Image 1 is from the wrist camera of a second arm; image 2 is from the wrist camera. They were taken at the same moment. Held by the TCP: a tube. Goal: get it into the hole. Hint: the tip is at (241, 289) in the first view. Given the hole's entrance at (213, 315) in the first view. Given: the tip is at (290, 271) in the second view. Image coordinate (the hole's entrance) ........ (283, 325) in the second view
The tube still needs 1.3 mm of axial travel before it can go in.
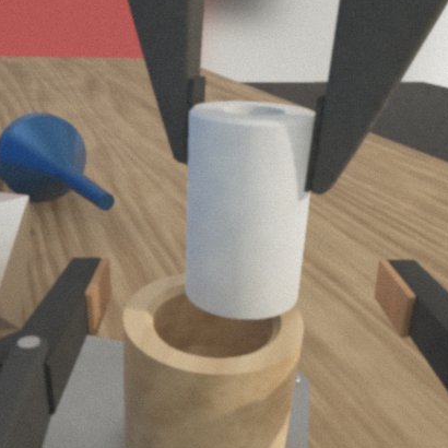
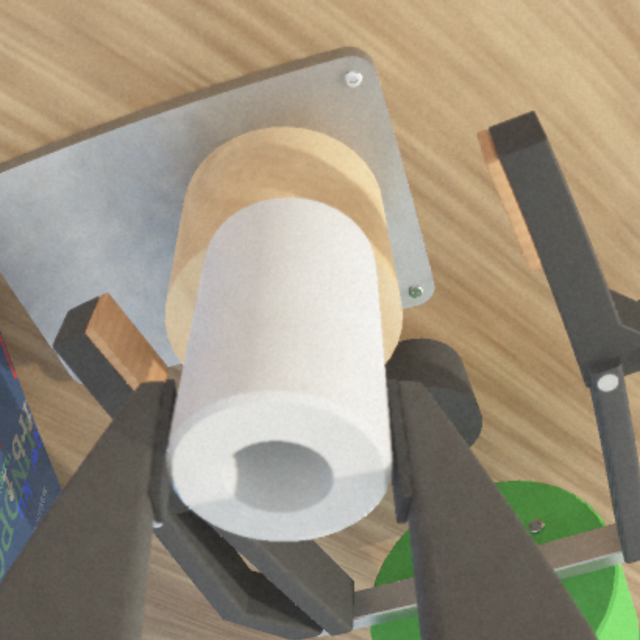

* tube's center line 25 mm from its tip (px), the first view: (246, 212)
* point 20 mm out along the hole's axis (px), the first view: (218, 252)
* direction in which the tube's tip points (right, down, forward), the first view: [-0.04, 0.92, 0.38]
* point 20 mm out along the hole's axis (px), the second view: (284, 392)
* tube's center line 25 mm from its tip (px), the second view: (285, 353)
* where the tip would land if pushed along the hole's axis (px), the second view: (289, 267)
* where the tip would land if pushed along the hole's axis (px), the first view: (240, 293)
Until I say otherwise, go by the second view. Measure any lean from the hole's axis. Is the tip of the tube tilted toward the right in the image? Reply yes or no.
yes
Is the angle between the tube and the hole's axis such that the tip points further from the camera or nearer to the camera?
further
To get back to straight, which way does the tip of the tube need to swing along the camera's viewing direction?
Toward the camera
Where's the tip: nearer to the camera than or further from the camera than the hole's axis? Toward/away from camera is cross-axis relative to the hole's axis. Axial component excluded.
nearer
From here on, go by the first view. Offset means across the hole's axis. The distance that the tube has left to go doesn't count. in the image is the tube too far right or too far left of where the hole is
too far right
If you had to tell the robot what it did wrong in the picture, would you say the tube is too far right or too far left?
I'd say it's too far right.
